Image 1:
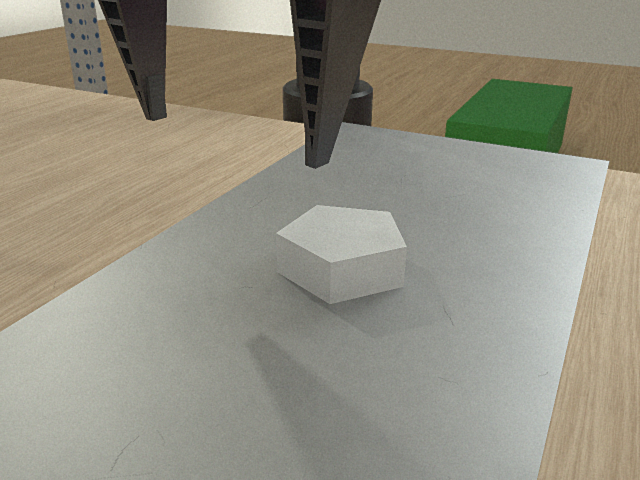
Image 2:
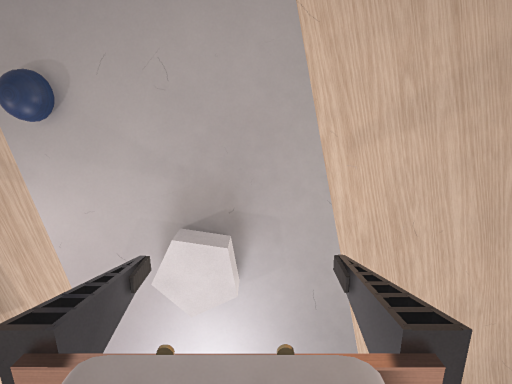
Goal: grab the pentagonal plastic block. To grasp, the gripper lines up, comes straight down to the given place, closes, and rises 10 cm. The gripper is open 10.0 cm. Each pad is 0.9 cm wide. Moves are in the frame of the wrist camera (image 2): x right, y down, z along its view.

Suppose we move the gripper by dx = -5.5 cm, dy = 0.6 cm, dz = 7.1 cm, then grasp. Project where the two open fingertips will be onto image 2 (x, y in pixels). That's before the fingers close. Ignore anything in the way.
(114, 248) and (240, 248)

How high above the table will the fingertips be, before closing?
0.7 cm

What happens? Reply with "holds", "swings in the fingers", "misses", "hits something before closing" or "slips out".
holds

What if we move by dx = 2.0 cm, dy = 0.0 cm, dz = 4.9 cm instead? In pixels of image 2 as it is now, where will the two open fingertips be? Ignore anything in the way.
(203, 246) and (343, 245)

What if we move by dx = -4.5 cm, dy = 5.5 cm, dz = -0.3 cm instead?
(65, 365) and (250, 365)

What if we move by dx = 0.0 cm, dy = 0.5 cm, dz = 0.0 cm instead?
(151, 272) and (333, 272)

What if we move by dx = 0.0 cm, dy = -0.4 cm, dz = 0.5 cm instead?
(154, 253) and (331, 253)

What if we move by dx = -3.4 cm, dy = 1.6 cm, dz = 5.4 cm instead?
(131, 266) and (266, 265)
